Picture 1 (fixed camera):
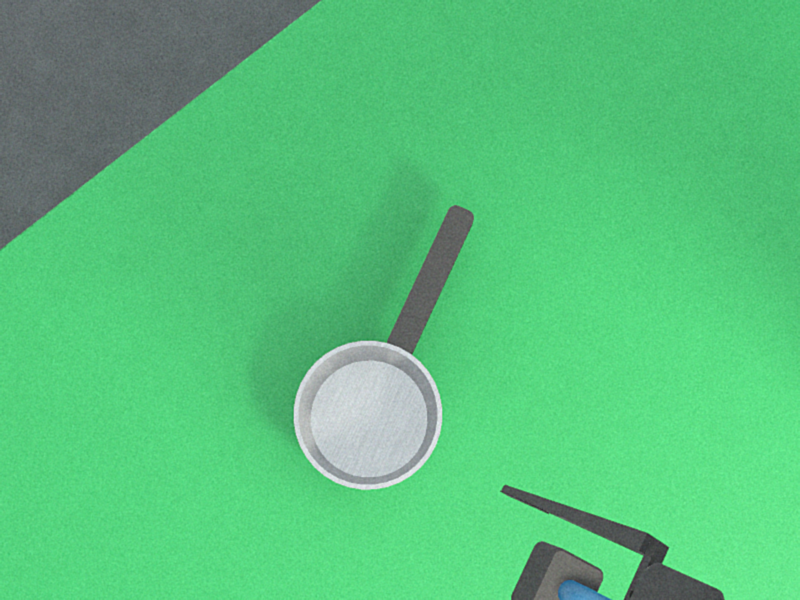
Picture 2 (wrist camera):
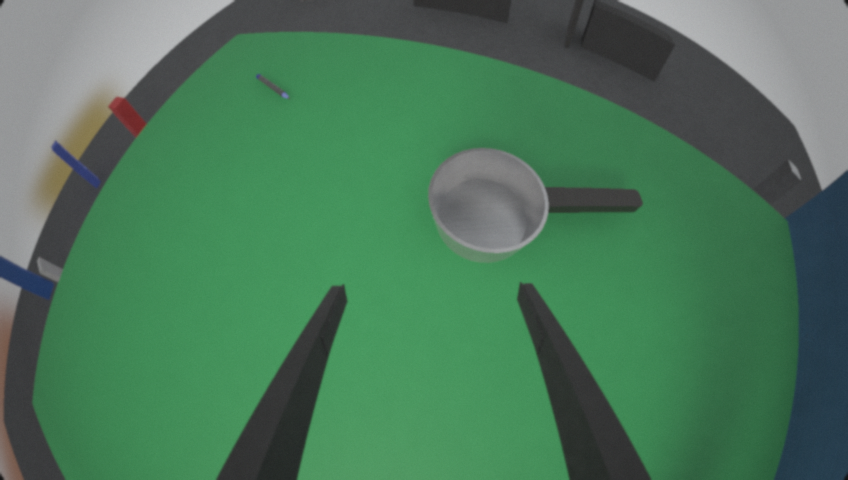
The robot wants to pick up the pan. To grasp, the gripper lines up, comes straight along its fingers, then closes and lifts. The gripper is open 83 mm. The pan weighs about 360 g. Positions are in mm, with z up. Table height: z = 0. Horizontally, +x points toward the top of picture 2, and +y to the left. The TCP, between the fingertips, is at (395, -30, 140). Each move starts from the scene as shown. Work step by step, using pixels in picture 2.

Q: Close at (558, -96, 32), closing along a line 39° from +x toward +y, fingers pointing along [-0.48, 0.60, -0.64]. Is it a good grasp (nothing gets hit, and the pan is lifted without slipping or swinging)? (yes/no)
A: Open fingertips: (466, 138) and (522, 187)
Their height above the table: 32 mm
Way in: a finger hits the pan at (534, 173).
Answer: no

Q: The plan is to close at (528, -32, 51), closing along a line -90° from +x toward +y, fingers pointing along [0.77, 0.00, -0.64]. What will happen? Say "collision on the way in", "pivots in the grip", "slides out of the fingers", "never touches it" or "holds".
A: Open fingertips: (388, 174) and (477, 173)
Their height above the table: 51 mm
Way in: clear.
Between the pads: nothing. They close 3 mm to the side of it.
Answer: never touches it
